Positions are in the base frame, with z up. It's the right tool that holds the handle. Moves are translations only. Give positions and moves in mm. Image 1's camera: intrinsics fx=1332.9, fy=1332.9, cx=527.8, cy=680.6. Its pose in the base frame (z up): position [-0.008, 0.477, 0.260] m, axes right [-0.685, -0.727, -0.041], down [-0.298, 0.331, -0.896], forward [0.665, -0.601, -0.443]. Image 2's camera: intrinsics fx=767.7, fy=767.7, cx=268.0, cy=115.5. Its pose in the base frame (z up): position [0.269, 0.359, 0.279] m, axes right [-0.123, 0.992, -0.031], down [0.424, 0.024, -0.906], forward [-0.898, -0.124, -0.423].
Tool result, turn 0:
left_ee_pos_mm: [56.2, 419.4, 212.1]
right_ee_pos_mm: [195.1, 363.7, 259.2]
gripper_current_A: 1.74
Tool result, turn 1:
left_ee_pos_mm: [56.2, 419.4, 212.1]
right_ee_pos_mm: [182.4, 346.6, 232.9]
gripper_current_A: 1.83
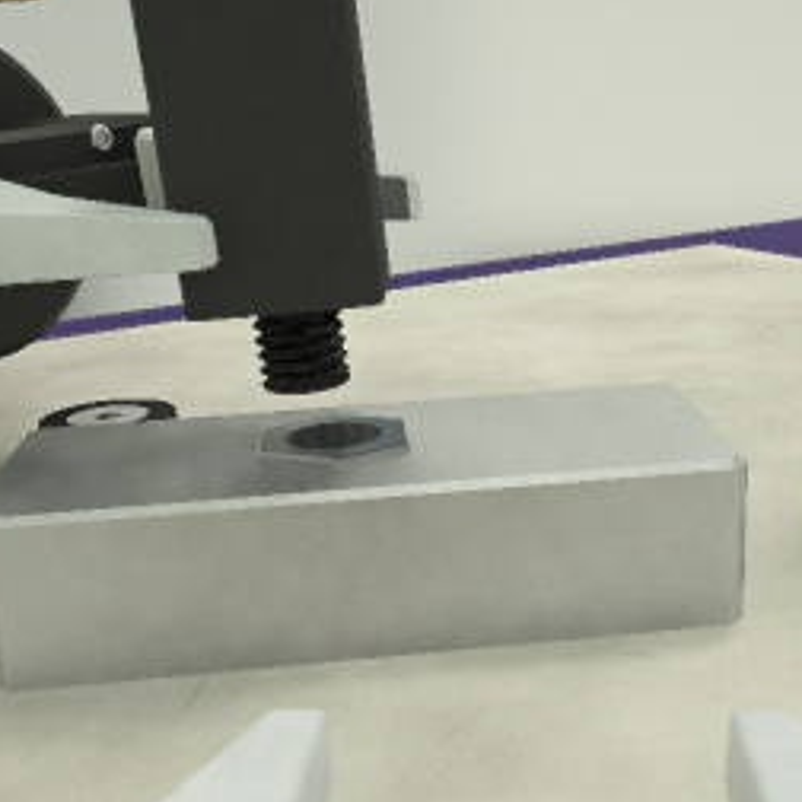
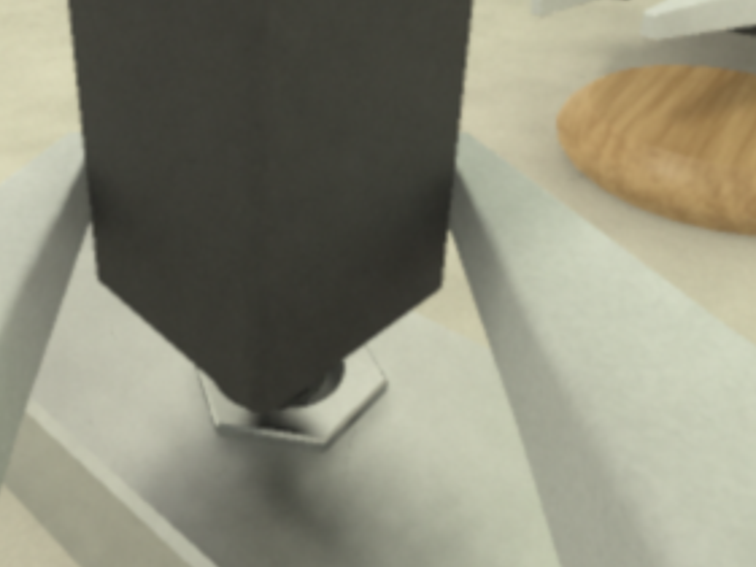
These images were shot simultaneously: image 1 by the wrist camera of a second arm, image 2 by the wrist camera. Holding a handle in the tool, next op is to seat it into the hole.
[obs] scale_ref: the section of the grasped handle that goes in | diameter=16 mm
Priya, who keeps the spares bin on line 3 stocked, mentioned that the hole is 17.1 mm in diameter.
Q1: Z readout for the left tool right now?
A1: 212.1
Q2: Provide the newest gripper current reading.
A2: 1.83 A
